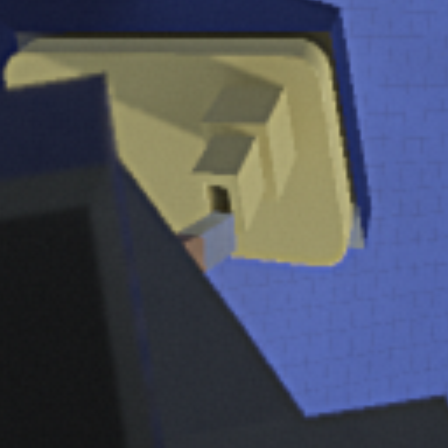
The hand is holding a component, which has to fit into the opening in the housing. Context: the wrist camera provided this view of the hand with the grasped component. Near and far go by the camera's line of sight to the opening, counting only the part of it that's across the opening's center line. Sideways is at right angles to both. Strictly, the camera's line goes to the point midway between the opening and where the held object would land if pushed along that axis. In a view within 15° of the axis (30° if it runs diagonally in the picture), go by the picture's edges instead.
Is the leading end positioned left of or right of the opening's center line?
right

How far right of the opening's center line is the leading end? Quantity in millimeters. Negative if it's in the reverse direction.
+2.6

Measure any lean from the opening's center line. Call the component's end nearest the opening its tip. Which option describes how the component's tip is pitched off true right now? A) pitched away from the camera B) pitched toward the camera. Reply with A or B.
A

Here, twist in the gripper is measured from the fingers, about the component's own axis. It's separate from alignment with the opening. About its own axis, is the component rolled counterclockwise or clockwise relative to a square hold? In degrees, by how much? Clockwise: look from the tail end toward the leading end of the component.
Can't tell exactly from this view: somewhere between 22 deg clockwise and 10 deg counterclockwise. I'd look again from closer, or from another side.

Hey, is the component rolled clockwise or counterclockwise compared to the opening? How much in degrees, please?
Can't tell exactly from this view: somewhere between 23 deg clockwise and 8 deg counterclockwise. I'd look again from closer, or from another side.

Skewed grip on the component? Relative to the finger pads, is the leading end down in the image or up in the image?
down

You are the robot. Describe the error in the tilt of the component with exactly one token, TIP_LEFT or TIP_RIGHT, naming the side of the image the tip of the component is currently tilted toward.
TIP_RIGHT

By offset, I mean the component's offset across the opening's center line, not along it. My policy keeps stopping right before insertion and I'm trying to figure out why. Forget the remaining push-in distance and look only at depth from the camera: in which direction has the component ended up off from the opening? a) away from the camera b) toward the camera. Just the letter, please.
b
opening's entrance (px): (218, 202)
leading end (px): (225, 230)
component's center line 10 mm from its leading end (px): (197, 248)
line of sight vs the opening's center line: 35 deg
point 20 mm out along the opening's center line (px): (177, 285)
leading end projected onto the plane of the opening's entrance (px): (237, 204)
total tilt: 18 deg
